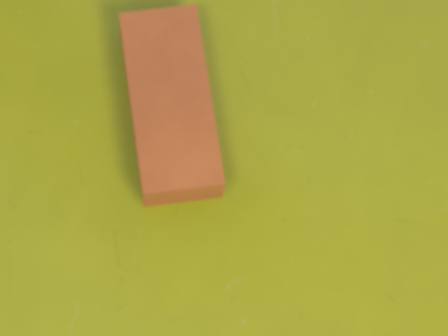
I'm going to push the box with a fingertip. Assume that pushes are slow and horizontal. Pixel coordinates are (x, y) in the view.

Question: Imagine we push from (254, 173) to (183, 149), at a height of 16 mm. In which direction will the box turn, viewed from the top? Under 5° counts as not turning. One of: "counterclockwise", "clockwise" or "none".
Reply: clockwise
